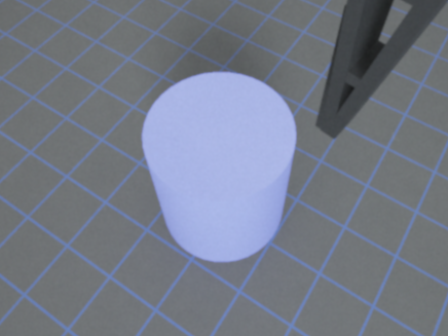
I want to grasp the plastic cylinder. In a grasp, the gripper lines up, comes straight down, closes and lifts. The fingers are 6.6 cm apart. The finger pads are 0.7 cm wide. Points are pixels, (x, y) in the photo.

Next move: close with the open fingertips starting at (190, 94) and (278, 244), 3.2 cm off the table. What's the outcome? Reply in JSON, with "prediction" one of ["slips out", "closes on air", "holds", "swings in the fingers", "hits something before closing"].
{"prediction": "holds"}
